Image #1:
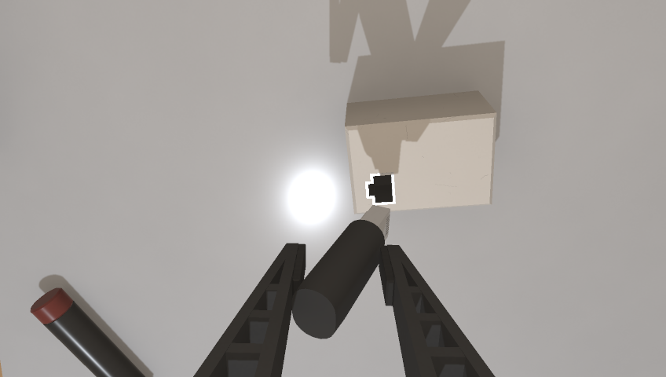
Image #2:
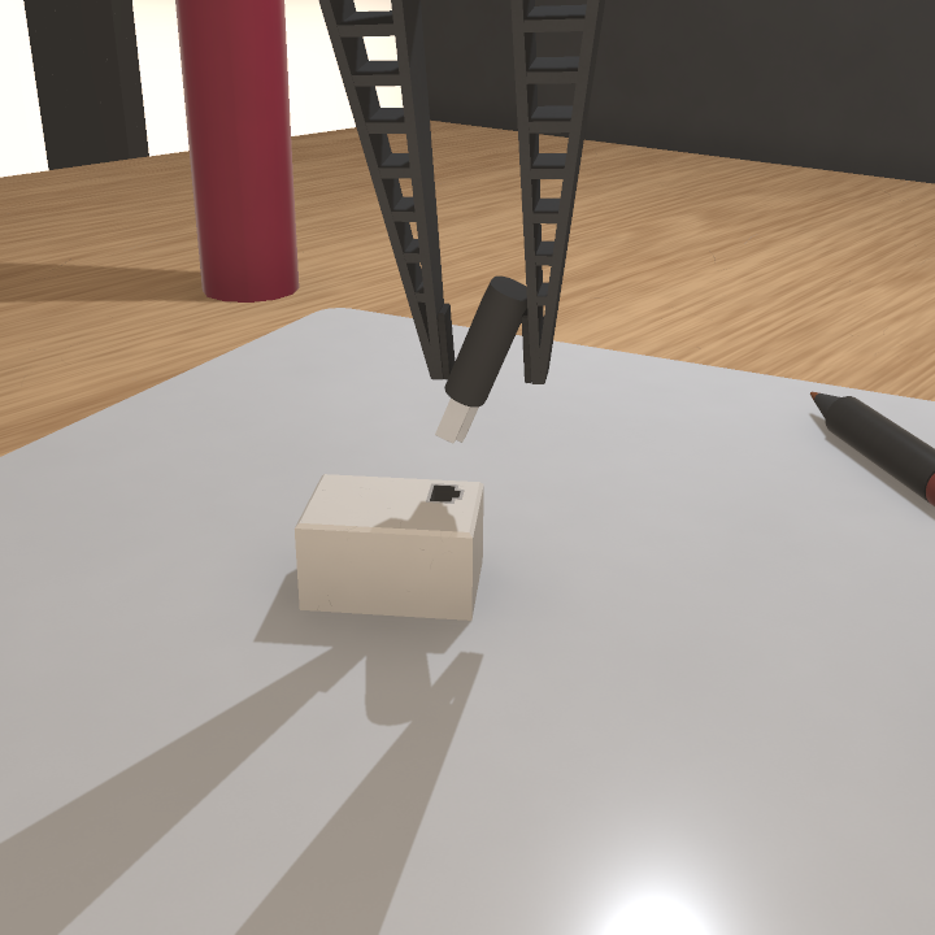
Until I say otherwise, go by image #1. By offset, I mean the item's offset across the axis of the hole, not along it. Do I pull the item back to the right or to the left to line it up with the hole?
right
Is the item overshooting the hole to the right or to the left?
left
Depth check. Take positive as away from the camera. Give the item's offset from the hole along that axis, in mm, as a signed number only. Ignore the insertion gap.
+1.4
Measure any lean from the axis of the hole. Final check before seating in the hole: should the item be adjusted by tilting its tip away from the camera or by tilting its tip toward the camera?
It should be adjusted by tilting its tip 3° toward the camera.
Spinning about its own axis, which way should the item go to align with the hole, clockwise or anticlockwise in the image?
It should go anticlockwise.
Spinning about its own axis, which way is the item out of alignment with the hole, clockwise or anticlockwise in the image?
It's out clockwise.
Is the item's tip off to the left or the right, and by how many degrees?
The right, 21°
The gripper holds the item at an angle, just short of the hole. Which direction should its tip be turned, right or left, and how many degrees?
Left, 21 degrees
